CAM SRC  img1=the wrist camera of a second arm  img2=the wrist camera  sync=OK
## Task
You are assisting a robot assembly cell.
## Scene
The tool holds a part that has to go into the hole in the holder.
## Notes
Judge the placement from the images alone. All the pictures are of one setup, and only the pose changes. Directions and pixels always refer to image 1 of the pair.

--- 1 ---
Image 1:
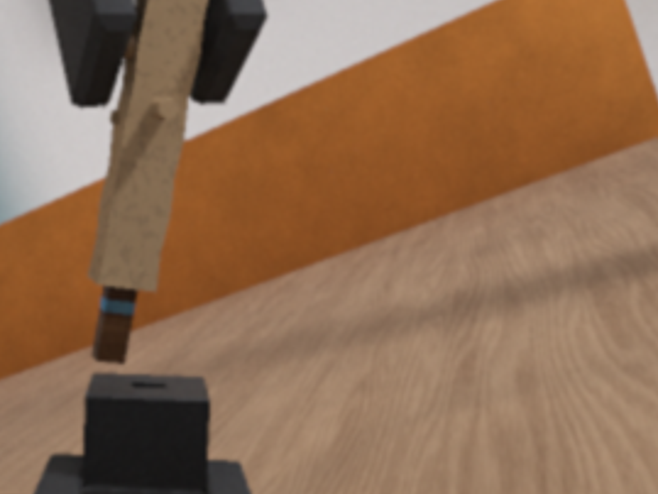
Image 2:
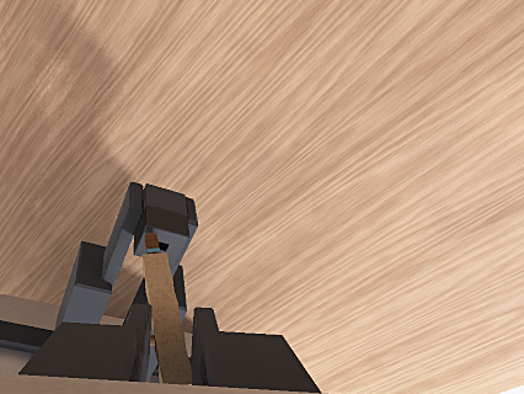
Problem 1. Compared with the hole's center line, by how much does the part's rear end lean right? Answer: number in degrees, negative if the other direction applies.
8.0
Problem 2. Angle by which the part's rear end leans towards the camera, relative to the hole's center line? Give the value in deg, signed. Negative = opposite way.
3.0
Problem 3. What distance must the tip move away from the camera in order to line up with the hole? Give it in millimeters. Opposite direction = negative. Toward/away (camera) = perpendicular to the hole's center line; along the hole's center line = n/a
-5.3
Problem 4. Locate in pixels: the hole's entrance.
[148, 384]
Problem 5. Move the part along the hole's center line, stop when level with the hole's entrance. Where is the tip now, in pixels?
[107, 375]

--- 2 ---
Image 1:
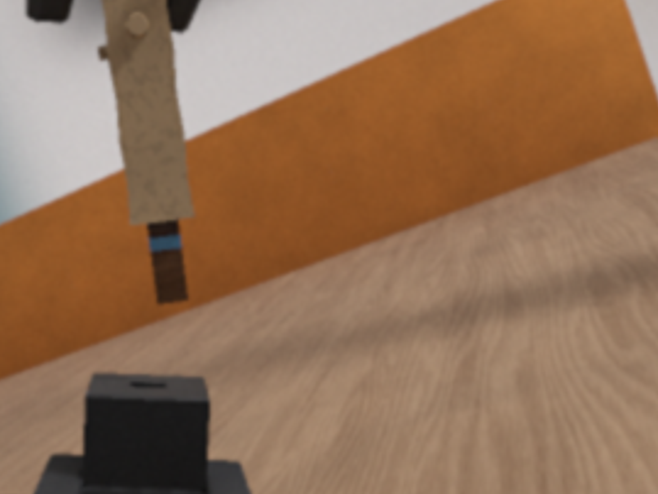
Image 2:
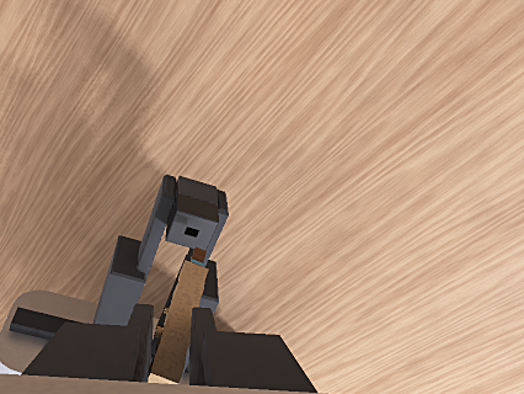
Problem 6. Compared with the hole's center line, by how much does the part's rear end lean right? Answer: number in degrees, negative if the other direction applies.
-9.6
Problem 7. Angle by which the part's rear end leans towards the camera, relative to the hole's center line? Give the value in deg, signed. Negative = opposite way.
3.0
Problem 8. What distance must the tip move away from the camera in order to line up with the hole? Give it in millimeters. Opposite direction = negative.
-0.8
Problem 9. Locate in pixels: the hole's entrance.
[148, 384]
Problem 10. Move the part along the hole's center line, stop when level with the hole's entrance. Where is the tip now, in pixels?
[169, 384]
